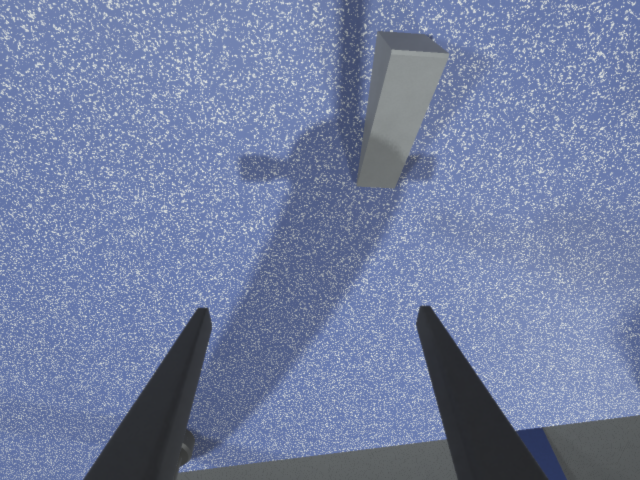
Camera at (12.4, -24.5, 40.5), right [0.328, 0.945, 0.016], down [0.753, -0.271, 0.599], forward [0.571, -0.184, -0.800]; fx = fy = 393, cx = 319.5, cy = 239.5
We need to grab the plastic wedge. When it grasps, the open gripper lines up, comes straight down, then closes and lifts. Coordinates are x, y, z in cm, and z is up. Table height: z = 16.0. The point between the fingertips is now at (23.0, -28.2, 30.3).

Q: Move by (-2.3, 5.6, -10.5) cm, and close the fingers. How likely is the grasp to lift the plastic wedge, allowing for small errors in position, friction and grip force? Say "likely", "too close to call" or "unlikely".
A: too close to call

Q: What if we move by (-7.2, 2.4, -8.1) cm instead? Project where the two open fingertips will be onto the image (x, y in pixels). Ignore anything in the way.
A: (218, 53) and (402, 53)

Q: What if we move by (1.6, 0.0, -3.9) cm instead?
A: (243, 277) and (406, 275)
